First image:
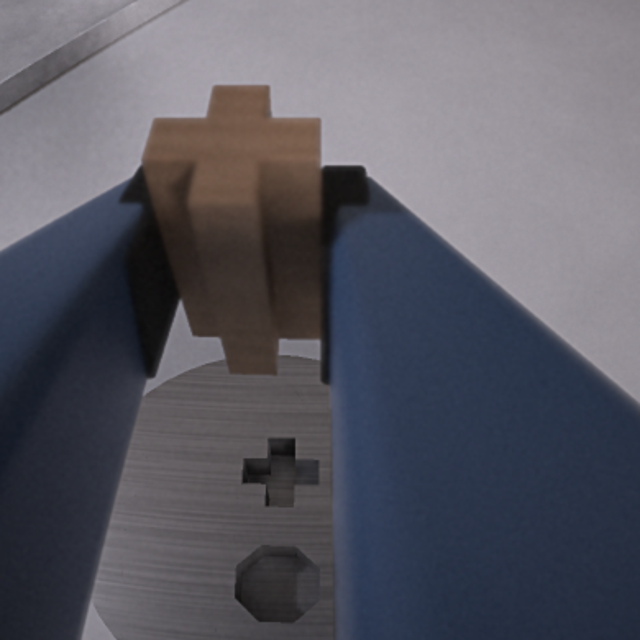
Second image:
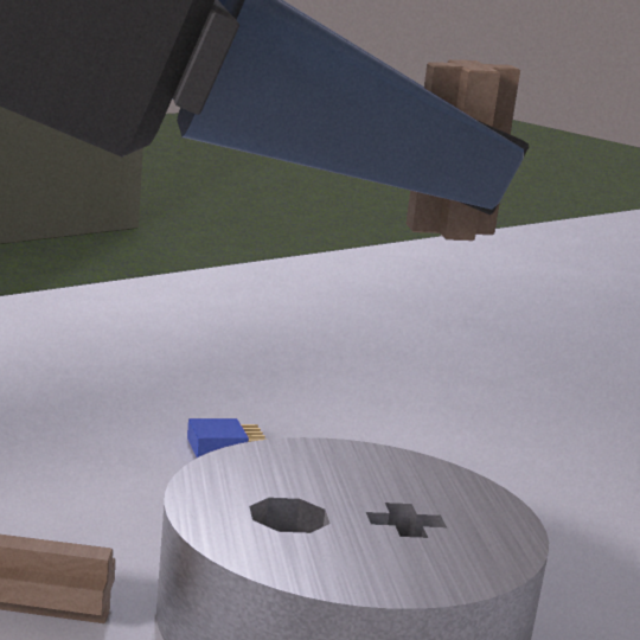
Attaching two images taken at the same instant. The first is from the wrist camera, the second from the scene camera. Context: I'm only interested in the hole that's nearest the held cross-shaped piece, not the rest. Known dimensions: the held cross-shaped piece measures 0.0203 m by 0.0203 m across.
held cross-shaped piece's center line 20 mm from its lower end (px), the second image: x=461, y=149
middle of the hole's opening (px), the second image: x=406, y=519
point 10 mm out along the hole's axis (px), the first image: x=278, y=460
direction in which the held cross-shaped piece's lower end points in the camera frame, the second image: [-0.03, 0.92, 0.38]
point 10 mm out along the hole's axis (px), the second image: x=411, y=486
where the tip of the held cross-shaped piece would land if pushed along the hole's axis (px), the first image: x=280, y=471
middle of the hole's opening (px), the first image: x=280, y=471
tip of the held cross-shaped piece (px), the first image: x=257, y=320
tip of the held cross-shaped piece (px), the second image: x=449, y=230
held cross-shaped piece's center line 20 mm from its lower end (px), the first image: x=246, y=244
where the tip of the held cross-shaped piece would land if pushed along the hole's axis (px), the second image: x=405, y=519

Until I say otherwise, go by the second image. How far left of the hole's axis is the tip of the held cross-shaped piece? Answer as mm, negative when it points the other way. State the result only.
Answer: 0.0

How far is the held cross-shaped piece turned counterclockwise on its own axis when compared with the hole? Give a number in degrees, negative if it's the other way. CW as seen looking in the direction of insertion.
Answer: 0

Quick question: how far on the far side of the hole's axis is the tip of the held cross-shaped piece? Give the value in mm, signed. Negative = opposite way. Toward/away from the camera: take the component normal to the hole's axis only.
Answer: -0.1
